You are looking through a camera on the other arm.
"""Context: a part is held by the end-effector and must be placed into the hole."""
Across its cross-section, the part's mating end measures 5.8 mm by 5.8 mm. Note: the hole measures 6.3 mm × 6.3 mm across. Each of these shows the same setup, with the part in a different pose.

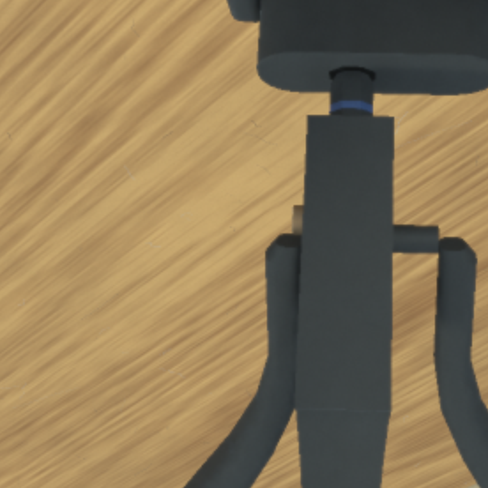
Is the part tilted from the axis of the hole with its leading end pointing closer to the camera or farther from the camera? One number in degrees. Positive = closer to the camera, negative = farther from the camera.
0
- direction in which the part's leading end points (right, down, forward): [0.03, -0.92, 0.40]
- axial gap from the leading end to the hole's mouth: 0.2 mm

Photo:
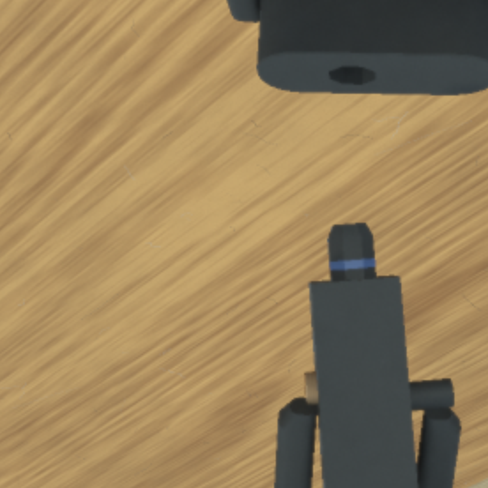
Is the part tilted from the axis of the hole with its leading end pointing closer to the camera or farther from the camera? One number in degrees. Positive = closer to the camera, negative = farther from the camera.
14
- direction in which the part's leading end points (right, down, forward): [-0.08, -0.98, 0.17]
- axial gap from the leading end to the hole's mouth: 19.9 mm

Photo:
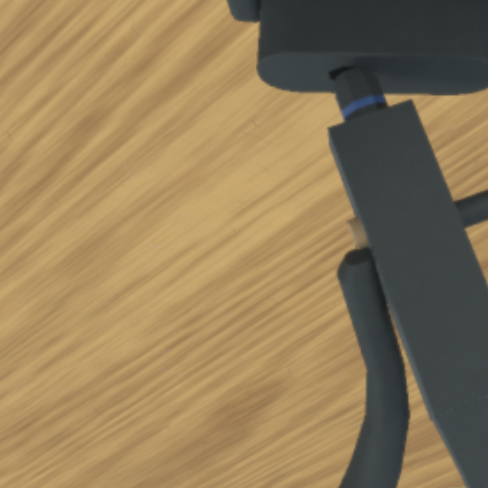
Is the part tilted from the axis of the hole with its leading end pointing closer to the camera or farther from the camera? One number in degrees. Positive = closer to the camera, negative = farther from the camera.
1
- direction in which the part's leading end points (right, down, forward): [-0.34, -0.87, 0.36]
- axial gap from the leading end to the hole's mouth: 1.7 mm

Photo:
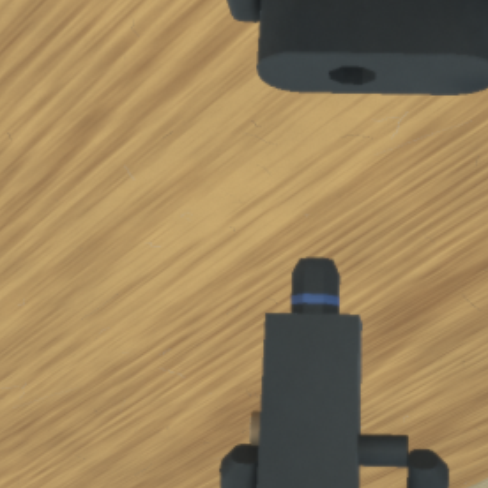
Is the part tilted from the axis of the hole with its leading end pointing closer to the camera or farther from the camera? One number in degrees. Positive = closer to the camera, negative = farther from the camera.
2
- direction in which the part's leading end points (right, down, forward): [0.02, -0.93, 0.36]
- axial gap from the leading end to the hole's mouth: 25.5 mm

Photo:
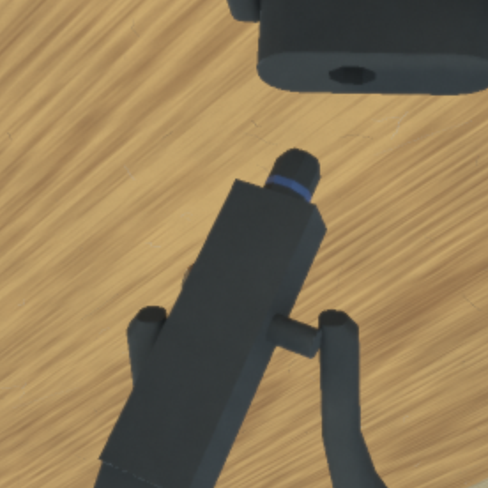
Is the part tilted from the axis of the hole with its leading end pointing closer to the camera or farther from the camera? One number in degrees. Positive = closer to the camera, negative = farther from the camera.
-4
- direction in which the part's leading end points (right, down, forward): [0.38, -0.82, 0.43]
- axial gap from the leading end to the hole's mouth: 11.8 mm

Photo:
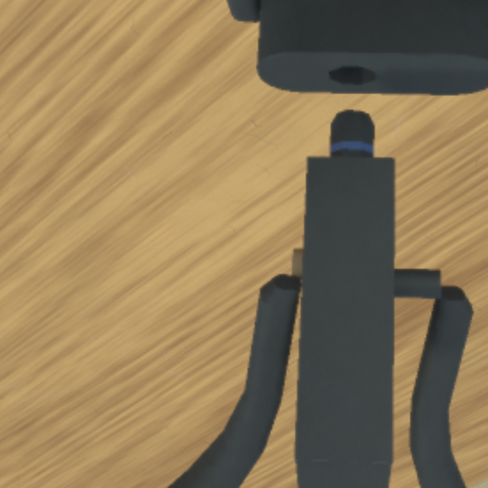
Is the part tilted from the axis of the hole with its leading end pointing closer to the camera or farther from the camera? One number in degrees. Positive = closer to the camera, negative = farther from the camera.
0
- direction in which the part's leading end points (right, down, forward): [0.03, -0.92, 0.40]
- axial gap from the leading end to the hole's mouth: 5.8 mm
